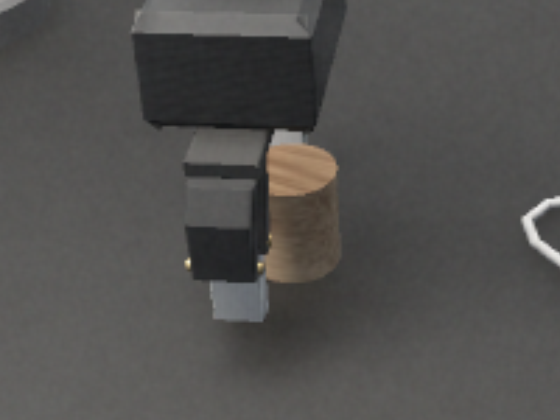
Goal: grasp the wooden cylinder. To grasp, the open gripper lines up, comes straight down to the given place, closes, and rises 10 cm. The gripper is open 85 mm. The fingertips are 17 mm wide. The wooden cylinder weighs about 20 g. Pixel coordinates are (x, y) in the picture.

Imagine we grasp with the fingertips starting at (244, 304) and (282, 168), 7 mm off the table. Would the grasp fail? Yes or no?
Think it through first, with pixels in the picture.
Way in: clear.
The fingers overlap it by 31 mm from their tips.
Width at the pads: 32 mm
Once gripped, the pads press on it about 5° from head-on.
Weight: about 20 g
Center of mass: (292, 213), 11 mm horizontally from the middle of where it's gripped
The pads can hold that.
Answer: No
